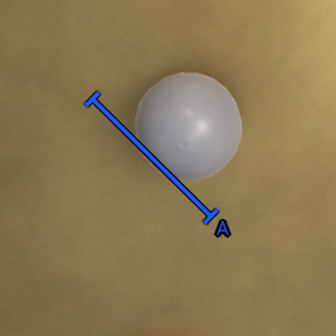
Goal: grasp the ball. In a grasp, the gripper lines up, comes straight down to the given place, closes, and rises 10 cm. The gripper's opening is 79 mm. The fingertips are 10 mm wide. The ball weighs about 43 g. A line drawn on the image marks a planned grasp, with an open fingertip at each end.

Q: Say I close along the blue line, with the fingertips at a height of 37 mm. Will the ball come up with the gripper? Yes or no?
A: No
